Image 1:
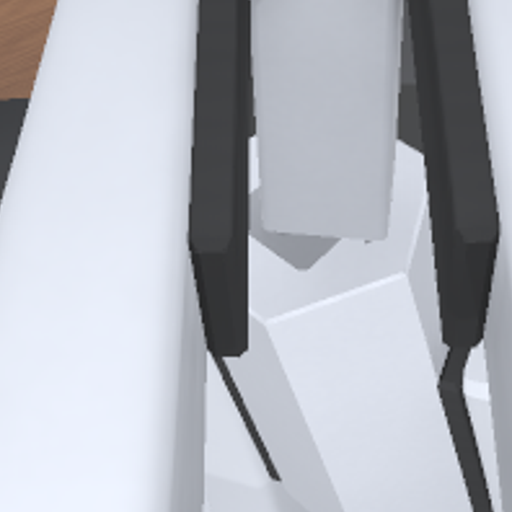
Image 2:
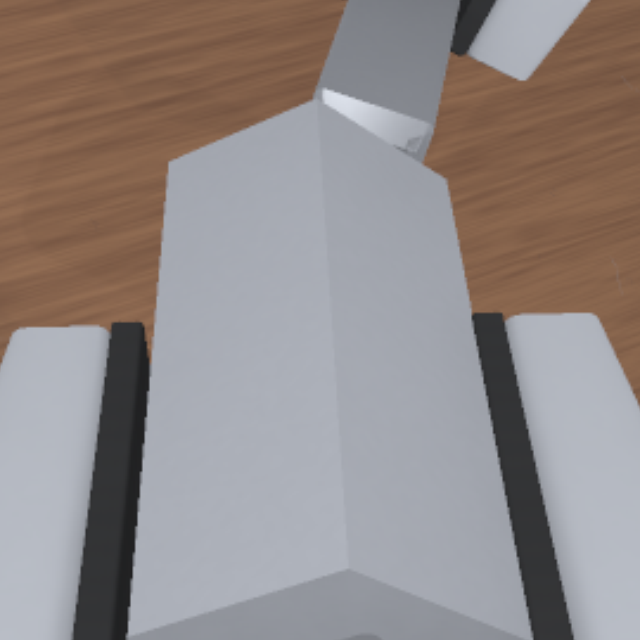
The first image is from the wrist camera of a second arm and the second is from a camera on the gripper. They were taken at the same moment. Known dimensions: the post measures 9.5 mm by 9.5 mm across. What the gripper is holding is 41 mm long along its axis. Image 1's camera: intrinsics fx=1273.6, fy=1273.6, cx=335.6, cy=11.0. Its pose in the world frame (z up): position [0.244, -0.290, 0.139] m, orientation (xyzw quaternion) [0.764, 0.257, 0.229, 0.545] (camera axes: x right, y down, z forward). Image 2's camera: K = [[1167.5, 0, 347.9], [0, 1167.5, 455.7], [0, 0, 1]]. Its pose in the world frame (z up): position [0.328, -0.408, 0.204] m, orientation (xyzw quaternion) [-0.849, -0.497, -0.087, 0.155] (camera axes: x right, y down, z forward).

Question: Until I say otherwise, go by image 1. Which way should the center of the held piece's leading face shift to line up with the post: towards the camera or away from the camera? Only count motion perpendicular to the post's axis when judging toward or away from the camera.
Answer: Towards
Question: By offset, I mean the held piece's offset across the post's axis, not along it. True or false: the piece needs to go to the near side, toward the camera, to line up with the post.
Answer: True
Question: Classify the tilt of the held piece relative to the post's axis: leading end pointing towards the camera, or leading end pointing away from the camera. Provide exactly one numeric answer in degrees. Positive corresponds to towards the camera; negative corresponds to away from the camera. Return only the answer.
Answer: -2.1
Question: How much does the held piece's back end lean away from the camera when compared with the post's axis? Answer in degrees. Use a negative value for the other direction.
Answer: -2.1
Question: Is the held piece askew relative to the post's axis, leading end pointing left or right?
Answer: Left
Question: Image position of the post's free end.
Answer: x=330, y=200
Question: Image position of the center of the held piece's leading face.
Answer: x=305, y=205
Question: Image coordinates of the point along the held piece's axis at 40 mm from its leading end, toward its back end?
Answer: x=391, y=450
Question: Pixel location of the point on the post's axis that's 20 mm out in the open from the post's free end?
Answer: x=331, y=341
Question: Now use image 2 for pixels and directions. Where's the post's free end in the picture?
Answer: x=356, y=169
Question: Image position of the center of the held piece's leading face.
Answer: x=302, y=233
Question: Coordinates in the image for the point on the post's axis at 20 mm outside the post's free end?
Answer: x=311, y=330
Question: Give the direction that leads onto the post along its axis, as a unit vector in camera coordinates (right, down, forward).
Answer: [0.15, -0.70, 0.70]
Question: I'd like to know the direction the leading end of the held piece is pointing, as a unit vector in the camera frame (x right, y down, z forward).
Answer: [-0.05, -0.74, 0.67]
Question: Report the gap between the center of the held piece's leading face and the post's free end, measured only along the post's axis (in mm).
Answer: 5.3 mm
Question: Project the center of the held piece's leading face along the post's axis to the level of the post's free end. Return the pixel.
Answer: x=315, y=195
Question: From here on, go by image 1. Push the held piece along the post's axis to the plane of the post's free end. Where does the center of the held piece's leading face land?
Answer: x=304, y=164
